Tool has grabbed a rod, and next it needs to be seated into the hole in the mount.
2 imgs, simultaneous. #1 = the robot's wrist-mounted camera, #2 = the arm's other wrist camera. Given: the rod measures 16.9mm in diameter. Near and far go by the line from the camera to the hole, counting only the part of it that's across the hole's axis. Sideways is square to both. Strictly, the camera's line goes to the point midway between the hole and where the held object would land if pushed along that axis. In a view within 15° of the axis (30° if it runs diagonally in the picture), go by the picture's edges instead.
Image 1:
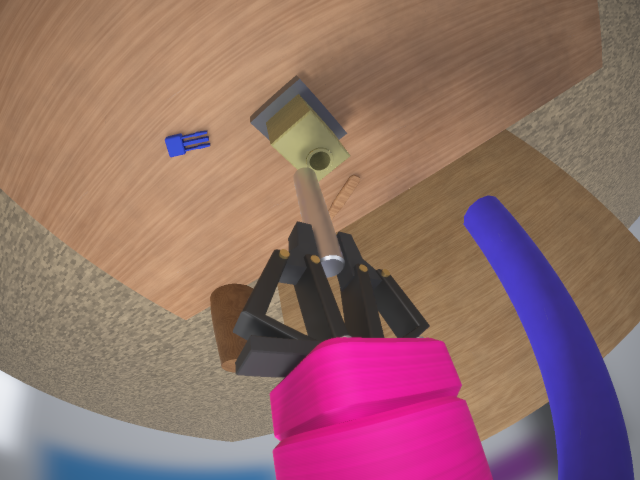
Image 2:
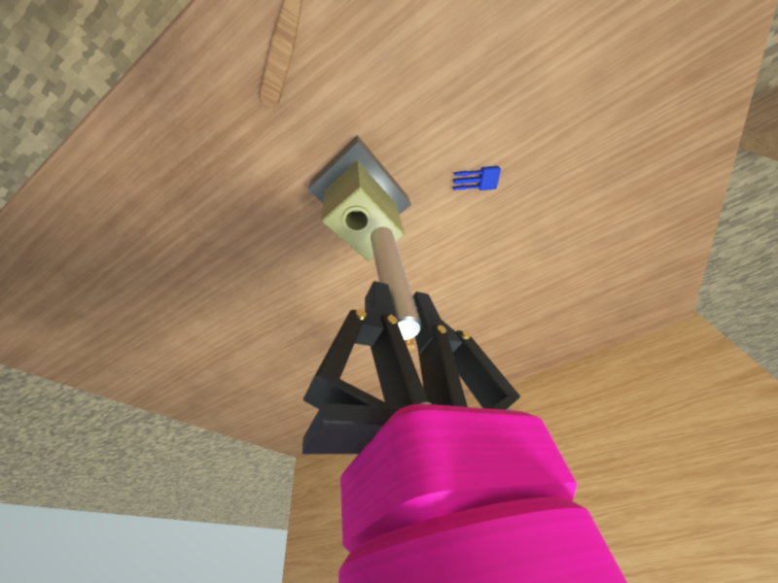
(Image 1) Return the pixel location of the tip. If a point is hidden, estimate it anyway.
(304, 176)
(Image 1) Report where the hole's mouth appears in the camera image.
(320, 161)
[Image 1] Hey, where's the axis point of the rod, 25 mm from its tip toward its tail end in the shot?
(309, 195)
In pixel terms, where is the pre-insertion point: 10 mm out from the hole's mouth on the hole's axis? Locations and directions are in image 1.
(323, 166)
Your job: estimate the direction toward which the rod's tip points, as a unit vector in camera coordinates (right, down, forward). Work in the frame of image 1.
[-0.16, -0.67, 0.73]
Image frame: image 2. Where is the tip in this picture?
(381, 236)
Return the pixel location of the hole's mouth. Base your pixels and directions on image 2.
(356, 220)
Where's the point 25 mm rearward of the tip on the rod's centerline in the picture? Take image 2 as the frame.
(386, 256)
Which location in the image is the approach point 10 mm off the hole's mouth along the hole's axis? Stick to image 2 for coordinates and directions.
(357, 227)
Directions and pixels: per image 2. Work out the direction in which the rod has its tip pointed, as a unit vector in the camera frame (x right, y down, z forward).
[-0.15, -0.67, 0.73]
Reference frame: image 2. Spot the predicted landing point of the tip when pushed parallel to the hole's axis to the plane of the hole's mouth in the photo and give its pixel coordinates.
(379, 220)
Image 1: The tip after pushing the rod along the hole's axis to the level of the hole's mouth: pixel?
(299, 162)
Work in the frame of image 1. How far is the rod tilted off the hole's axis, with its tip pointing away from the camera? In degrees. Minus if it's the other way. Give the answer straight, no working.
0
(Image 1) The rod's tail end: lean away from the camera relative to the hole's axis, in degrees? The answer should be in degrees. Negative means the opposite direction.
0
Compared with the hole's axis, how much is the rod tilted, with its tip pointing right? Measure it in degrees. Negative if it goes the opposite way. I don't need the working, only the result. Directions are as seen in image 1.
3
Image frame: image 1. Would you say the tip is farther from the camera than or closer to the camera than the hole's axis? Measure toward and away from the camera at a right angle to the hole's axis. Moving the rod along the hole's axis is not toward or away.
closer
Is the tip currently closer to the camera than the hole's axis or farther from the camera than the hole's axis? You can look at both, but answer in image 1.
closer
